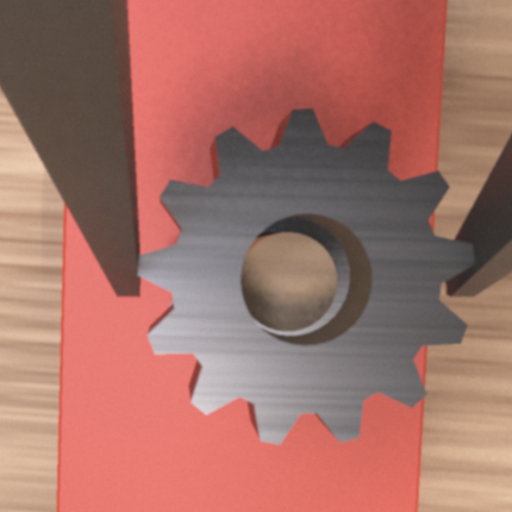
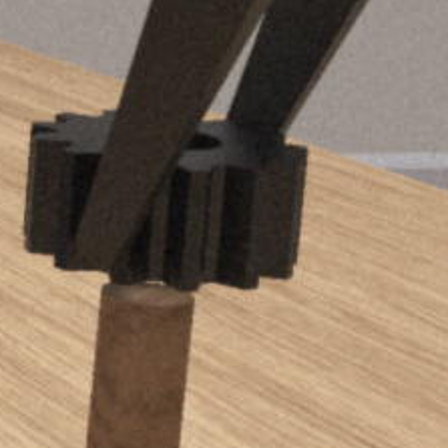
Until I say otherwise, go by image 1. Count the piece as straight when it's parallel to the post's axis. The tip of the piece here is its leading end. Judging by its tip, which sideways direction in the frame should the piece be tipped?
Right

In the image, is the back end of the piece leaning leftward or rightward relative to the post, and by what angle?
Rightward, 2°

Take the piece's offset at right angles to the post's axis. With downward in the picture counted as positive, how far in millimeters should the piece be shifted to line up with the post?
+0.8 mm

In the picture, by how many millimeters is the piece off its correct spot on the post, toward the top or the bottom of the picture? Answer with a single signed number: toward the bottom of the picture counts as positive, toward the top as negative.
-0.8 mm
